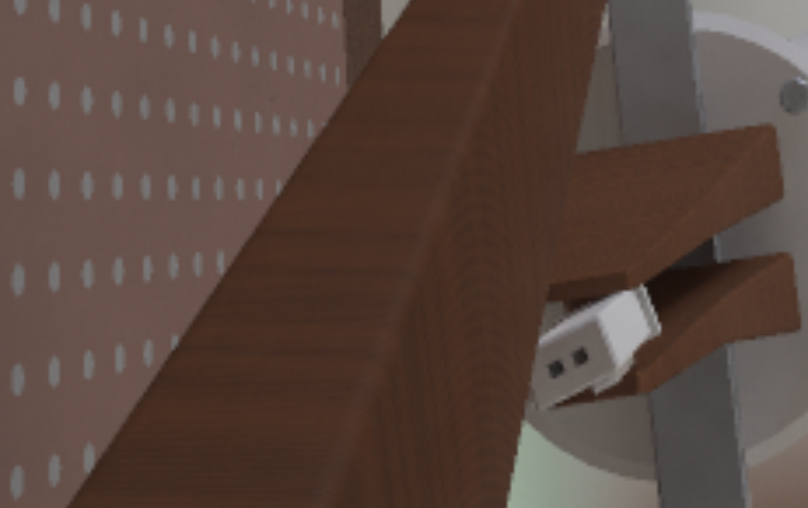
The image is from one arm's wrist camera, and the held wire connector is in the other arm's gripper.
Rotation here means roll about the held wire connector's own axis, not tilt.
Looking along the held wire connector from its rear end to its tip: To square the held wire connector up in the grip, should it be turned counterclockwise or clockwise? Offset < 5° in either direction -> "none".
Counterclockwise
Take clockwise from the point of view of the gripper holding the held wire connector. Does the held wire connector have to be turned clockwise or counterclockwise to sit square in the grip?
Counterclockwise
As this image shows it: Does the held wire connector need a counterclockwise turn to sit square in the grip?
No
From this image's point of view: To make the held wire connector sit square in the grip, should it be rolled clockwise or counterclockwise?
Clockwise
